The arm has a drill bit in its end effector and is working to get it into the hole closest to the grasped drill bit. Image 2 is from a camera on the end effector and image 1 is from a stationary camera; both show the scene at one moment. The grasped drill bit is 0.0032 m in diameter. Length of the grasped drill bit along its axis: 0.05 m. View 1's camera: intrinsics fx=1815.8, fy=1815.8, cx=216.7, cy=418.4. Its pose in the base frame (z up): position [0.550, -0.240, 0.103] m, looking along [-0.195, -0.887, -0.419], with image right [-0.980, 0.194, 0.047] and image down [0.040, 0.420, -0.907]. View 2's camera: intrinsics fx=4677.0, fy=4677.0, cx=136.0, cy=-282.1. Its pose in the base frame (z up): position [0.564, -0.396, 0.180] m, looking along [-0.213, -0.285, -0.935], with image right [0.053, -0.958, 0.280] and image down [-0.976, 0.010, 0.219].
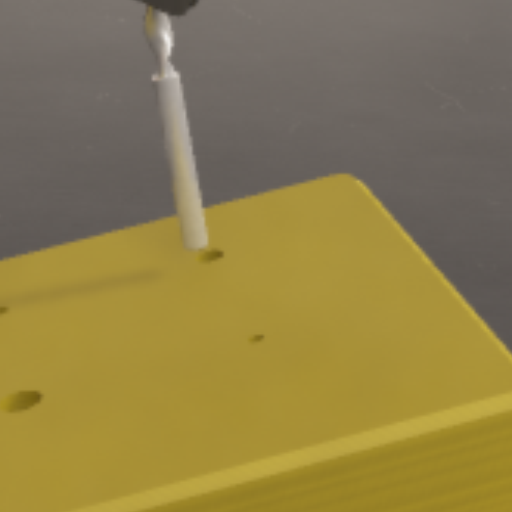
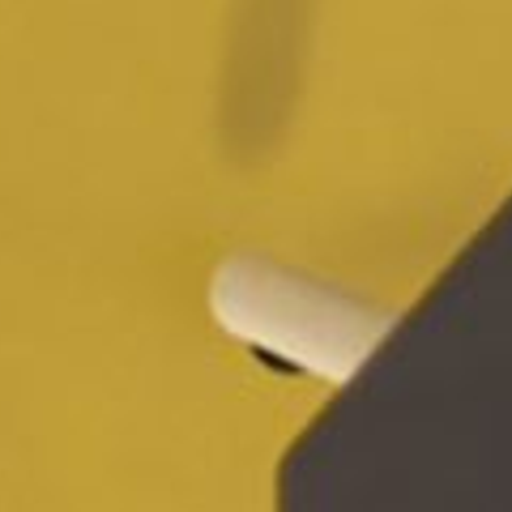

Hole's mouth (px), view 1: (209, 256)
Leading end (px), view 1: (196, 246)
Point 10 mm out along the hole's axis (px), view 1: (193, 182)
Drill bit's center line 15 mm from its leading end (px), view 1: (175, 132)
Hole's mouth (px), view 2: (292, 326)
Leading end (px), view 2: (249, 290)
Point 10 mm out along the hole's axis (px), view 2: (384, 356)
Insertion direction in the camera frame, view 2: [-0.28, 0.02, 0.96]
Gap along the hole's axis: 0.3 cm
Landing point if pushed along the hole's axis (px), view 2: (227, 284)
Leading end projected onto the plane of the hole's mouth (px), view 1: (200, 266)
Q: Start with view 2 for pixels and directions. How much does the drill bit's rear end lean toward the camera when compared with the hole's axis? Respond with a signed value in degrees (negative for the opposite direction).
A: 1
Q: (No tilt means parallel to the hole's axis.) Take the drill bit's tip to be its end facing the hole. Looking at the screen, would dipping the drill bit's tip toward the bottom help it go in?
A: Yes
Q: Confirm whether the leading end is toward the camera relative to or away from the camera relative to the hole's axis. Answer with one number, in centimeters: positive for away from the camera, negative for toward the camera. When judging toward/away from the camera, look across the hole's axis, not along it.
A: -0.3
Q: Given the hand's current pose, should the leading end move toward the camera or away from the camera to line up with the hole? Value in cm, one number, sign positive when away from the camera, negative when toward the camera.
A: 0.3
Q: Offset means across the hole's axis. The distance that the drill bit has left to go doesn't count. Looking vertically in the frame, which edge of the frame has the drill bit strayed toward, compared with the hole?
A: The top edge
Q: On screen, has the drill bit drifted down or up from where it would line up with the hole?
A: Up
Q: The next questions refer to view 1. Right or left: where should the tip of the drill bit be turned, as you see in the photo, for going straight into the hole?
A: right
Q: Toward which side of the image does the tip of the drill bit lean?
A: Left
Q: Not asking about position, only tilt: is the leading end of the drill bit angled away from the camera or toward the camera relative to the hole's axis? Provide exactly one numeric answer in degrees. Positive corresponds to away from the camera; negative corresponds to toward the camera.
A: 1
